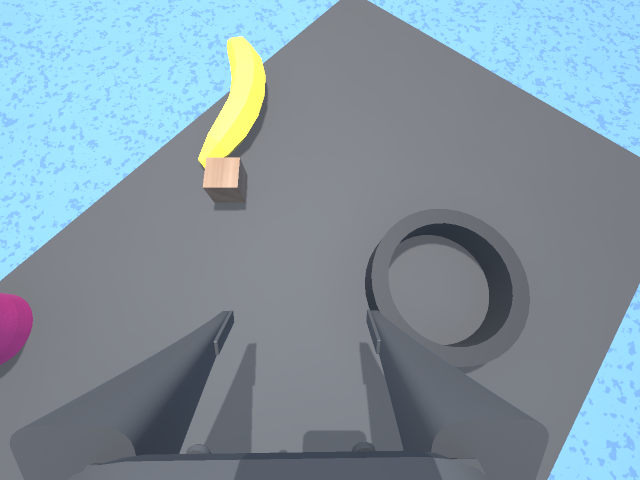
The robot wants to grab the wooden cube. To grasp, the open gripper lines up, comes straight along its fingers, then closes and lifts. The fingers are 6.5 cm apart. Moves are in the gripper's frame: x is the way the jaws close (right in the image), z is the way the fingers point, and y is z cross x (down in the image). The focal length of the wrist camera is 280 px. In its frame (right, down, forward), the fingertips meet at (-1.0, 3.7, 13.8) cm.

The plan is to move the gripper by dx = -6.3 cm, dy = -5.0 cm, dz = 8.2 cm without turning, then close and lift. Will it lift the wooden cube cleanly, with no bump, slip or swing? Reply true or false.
true

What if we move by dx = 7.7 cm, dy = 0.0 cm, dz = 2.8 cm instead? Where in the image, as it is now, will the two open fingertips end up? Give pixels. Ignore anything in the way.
(378, 288) and (487, 288)

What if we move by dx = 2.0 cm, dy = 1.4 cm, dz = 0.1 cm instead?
(277, 338) and (404, 337)

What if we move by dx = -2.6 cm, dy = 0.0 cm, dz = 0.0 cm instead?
(179, 316) and (313, 315)

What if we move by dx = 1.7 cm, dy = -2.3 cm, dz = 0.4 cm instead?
(267, 268) and (402, 268)
